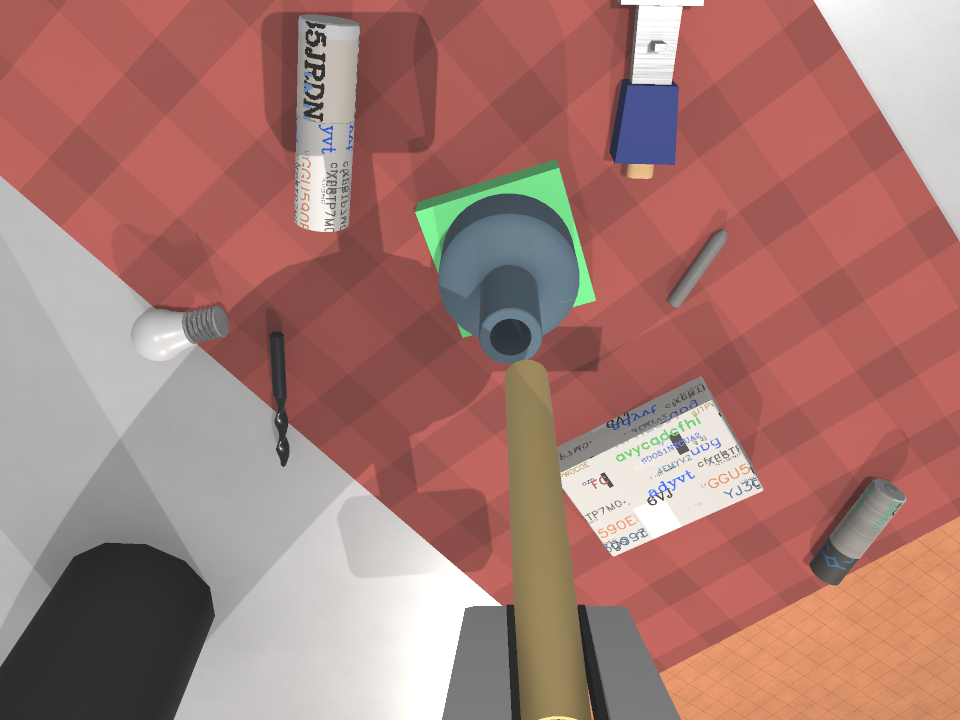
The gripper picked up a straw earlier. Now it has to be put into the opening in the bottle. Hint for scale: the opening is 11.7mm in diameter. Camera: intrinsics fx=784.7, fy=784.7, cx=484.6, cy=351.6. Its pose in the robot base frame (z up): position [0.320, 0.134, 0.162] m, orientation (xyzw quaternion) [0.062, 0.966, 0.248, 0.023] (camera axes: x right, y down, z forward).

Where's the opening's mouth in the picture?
(510, 337)

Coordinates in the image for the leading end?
(526, 378)

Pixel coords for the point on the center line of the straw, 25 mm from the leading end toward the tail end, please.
(531, 439)

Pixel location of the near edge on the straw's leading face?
(525, 359)

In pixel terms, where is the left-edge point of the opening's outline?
(489, 338)

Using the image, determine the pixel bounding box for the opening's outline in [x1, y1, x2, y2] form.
[489, 318, 531, 355]

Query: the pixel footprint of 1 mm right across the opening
3.6

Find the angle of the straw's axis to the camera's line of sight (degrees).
33

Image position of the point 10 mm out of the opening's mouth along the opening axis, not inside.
(511, 354)

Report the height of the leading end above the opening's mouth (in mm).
26.1

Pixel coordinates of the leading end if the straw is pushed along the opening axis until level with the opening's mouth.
(523, 330)

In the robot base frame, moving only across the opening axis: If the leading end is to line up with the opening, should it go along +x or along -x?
+x

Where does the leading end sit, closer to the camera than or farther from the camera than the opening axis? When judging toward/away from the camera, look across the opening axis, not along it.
Closer

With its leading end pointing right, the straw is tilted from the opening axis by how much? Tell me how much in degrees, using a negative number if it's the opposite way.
-1

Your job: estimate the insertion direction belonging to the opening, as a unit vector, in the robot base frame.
[0.00, 0.00, -1.00]

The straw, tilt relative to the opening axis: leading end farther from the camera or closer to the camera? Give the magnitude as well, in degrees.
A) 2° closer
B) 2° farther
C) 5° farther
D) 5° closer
A

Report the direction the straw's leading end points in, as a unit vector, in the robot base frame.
[0.01, -0.04, -1.00]

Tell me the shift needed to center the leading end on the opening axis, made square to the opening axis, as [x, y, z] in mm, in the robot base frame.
[3.8, 1.8, 0.0]
